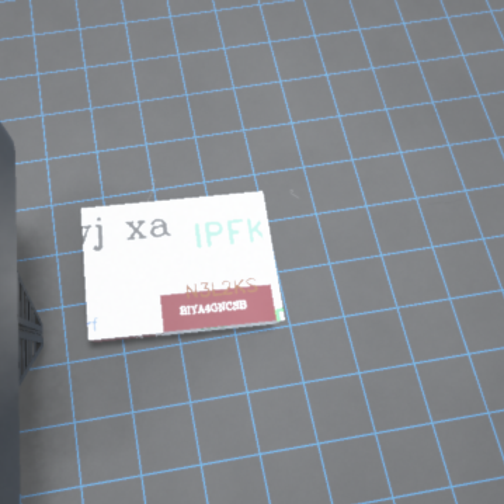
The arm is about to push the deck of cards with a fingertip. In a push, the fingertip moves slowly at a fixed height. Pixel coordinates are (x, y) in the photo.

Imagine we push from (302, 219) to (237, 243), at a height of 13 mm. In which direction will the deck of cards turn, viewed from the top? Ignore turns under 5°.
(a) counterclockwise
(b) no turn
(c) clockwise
b
